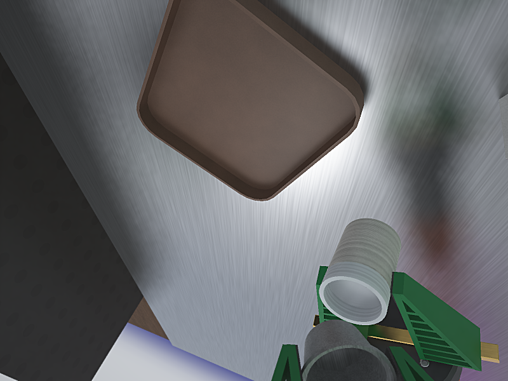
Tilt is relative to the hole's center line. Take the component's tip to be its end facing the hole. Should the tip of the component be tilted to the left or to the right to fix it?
The tip should be tilted to the right.

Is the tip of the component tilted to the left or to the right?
The tip is tilted to the left.

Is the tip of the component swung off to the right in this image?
No.

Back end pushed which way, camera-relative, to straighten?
Away from the camera.

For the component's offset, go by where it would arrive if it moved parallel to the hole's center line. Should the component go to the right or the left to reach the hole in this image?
The right

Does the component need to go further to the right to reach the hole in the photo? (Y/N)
Y

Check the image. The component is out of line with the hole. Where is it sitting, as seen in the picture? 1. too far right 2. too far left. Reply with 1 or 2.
2

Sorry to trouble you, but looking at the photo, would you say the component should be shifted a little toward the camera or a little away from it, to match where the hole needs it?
away
